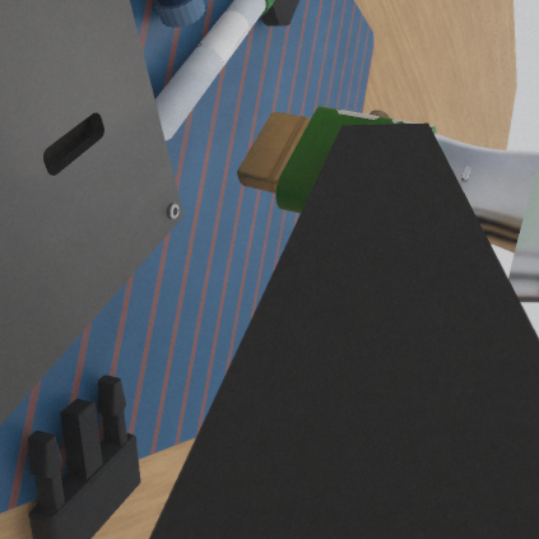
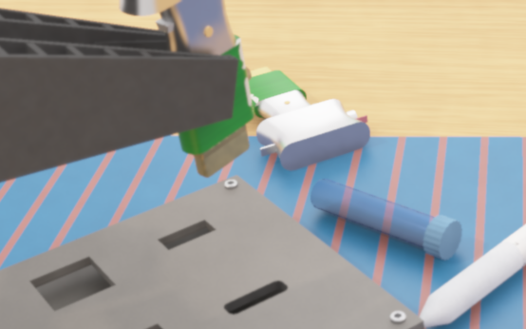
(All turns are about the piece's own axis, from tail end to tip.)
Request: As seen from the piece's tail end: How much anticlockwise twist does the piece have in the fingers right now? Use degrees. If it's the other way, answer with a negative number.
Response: 16
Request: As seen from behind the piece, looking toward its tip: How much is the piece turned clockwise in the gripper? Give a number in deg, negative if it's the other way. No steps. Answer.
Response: -16
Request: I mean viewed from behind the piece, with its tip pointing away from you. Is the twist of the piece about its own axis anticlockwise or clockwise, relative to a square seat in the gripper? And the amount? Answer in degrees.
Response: 16 degrees anticlockwise
